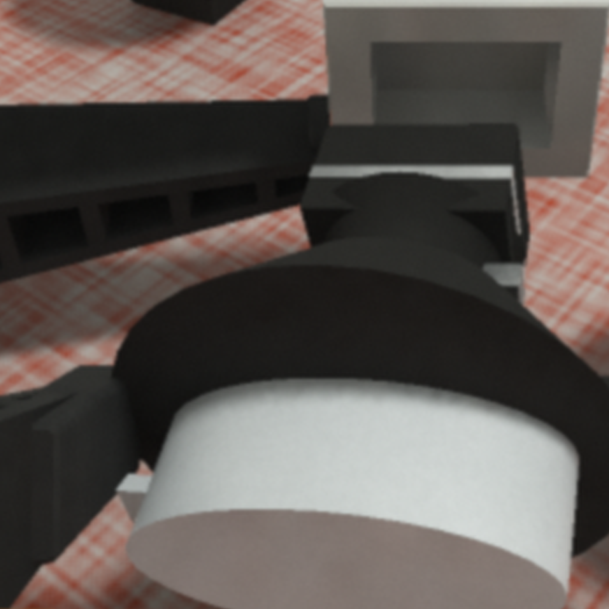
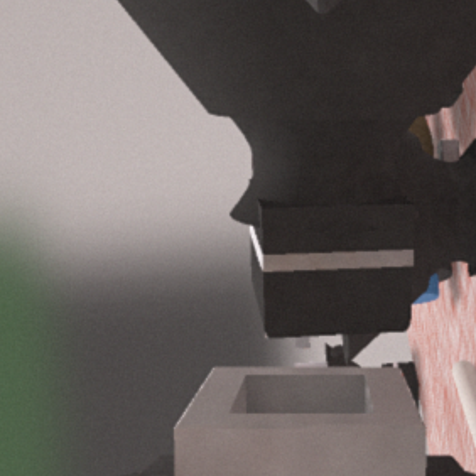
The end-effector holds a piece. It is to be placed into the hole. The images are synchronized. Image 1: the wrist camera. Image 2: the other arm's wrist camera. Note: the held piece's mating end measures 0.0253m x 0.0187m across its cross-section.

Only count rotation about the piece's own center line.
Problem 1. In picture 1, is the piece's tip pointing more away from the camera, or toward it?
Away

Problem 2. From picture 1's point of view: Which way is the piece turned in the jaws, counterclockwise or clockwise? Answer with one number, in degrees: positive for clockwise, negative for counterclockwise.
-8

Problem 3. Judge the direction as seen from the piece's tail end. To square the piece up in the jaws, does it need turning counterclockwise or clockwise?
Clockwise

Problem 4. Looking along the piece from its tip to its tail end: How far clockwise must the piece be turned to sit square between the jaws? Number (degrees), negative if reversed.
-8
